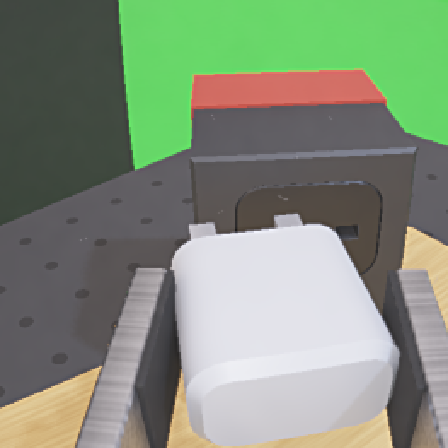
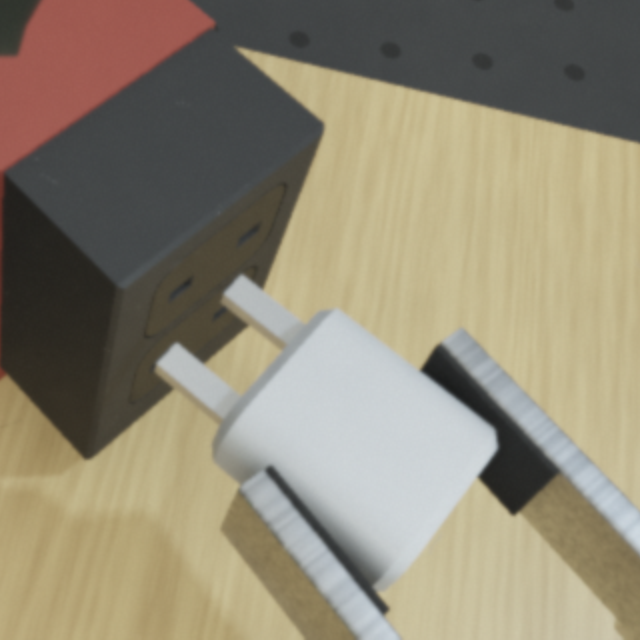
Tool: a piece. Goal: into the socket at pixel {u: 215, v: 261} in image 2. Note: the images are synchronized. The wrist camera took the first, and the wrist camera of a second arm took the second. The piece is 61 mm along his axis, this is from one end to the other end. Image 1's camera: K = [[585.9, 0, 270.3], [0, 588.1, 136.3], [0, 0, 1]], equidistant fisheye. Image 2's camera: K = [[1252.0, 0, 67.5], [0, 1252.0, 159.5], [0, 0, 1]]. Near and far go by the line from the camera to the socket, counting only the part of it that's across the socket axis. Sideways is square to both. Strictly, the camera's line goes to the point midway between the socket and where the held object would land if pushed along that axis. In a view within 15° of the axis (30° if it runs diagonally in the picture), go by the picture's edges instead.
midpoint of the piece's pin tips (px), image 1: (243, 225)
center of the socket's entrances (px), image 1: (309, 235)
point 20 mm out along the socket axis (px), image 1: (320, 277)
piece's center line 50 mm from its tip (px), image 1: (286, 364)
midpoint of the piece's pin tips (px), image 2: (197, 320)
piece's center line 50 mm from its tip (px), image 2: (394, 481)
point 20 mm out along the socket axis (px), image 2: (279, 322)
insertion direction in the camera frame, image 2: [-0.66, -0.64, 0.39]
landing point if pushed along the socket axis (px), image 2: (161, 285)
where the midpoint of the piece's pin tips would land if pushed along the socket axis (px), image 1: (241, 203)

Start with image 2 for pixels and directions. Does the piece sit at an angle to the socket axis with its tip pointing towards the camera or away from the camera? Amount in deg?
towards, 3 deg

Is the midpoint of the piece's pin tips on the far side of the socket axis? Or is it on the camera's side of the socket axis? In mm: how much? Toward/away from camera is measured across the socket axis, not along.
camera's side, 18.8 mm

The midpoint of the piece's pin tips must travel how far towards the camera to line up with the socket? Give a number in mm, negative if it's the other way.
-18.8

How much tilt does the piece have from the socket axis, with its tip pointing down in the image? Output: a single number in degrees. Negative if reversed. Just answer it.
+5

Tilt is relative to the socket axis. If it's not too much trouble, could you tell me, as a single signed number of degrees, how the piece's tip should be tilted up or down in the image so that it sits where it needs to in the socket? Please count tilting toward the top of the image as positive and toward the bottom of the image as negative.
+5°

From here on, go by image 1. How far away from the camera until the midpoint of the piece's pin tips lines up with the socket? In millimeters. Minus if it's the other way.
+14.4

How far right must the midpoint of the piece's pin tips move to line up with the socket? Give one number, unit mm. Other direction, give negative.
+17.0

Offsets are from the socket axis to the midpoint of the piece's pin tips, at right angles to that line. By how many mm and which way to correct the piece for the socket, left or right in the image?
17.0 mm right
